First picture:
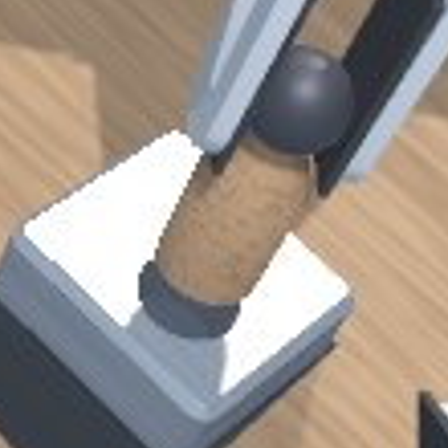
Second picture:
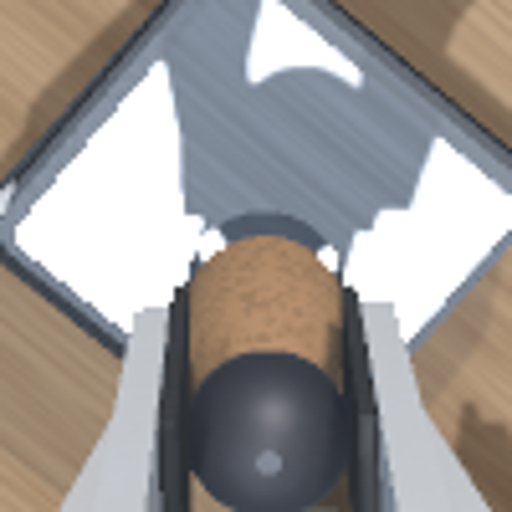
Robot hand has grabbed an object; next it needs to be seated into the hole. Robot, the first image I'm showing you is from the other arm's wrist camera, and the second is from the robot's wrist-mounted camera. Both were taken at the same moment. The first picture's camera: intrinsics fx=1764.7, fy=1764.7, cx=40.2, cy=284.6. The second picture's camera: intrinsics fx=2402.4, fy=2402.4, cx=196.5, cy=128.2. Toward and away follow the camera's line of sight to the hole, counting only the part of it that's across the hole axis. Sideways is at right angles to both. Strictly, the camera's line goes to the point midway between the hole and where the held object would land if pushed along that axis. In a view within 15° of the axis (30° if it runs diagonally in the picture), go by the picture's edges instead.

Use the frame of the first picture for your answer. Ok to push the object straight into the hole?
Yes. It's lined up and straight, so slide it straight in.
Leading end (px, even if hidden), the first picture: [206, 263]
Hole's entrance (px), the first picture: [188, 295]
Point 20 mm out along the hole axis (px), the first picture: [247, 190]
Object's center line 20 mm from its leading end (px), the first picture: [267, 154]
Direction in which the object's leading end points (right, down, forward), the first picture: [-0.26, 0.58, 0.77]
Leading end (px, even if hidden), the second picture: [264, 311]
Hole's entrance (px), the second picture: [264, 288]
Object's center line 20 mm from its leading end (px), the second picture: [266, 392]
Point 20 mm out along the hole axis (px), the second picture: [266, 362]
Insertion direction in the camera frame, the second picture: [0.02, -0.21, 0.98]
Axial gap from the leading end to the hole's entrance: 6.5 mm
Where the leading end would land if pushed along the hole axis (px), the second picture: [263, 289]
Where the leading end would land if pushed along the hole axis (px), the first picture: [187, 295]
